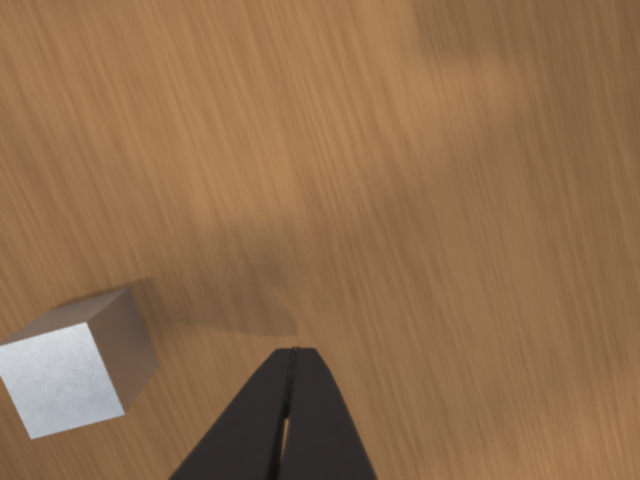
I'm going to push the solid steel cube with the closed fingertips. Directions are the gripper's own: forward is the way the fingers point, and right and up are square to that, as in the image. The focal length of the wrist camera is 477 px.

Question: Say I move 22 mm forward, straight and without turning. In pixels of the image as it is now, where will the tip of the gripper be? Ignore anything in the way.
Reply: (299, 323)

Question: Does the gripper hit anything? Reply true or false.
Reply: true

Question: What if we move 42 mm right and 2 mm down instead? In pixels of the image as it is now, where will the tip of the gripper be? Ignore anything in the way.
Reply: (437, 357)

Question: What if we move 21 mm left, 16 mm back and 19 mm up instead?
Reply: (208, 315)

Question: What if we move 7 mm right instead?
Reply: (319, 352)

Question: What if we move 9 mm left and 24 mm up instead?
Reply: (262, 275)

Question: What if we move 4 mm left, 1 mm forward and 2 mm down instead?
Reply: (283, 360)

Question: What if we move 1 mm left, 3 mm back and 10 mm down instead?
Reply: (292, 387)
